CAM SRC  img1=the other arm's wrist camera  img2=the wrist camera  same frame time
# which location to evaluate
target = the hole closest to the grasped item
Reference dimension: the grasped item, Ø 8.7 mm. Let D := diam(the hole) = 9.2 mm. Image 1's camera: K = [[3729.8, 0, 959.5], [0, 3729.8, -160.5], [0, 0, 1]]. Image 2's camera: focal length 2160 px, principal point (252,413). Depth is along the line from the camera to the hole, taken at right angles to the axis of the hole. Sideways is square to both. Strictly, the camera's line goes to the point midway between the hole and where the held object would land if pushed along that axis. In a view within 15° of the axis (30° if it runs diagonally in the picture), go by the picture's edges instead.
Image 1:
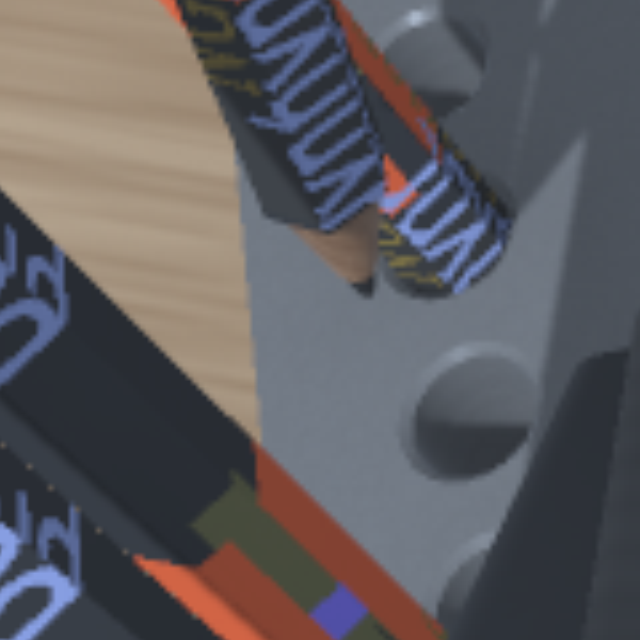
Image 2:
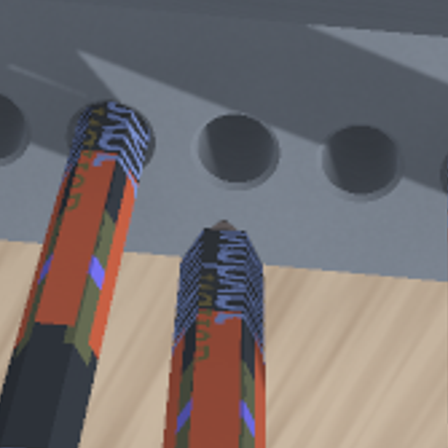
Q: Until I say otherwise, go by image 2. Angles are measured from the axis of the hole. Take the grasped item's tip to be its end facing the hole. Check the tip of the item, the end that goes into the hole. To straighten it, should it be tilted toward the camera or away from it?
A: Toward the camera
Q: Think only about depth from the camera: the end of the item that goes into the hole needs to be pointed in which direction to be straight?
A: Toward the camera
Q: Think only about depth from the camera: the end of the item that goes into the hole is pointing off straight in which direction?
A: Away from the camera
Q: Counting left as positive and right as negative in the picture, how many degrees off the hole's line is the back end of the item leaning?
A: -2°
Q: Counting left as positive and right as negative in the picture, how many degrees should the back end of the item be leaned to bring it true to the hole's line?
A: 2°
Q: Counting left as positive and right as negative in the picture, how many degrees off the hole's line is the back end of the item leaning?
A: -2°
